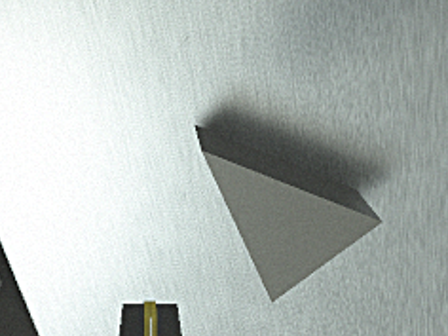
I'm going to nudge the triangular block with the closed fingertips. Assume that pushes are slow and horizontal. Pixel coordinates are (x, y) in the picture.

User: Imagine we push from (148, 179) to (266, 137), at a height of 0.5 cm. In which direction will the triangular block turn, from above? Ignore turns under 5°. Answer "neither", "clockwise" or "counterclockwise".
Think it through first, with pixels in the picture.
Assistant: In the picture, it goes mostly right.
The center of mass is at (278, 211). Projected to the push's height, it's at (272, 200).
The push's line passes above the center of mass.
Pushing right, above the center of mass, turns it clockwise.
Answer: clockwise
